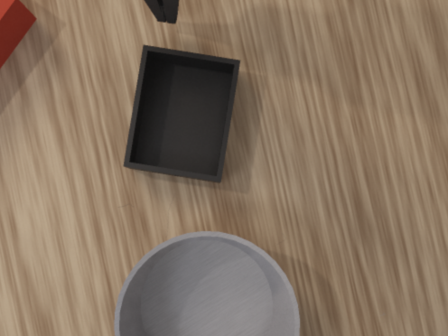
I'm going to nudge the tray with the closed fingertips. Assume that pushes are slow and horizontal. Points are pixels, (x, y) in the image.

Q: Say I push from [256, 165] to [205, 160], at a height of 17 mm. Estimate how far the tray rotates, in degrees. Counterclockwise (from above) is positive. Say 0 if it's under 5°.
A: -16
